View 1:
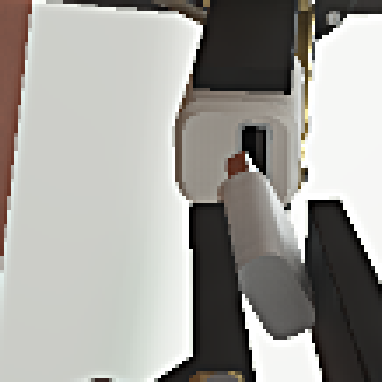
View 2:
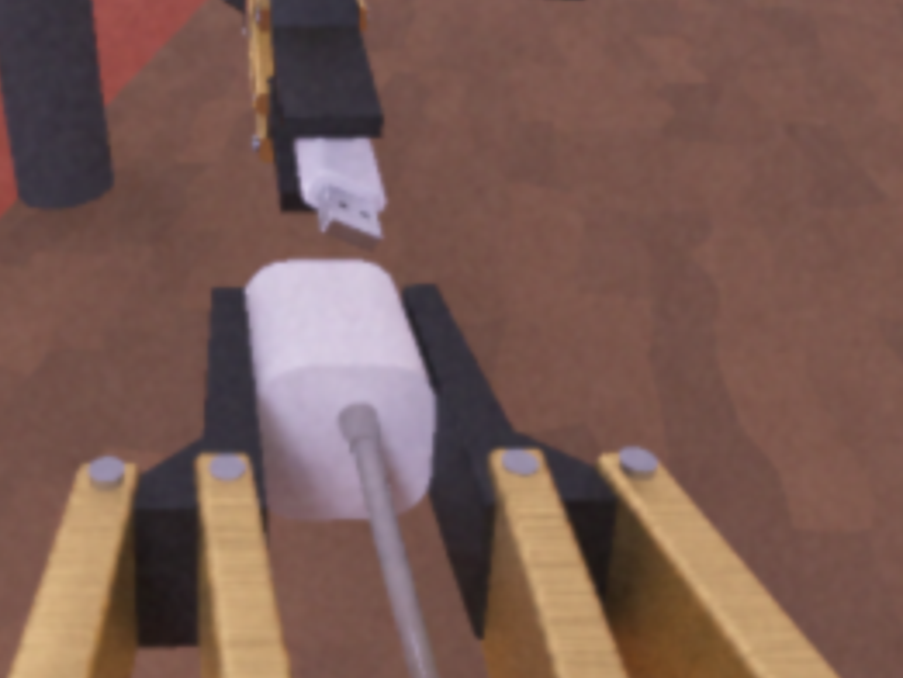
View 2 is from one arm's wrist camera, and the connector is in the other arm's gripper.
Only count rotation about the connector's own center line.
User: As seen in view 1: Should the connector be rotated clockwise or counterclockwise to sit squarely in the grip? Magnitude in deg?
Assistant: 28° clockwise

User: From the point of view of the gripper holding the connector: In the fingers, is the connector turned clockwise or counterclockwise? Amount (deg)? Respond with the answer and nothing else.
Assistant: 28° counterclockwise

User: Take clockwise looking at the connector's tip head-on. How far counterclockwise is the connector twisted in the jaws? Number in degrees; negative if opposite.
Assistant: -28
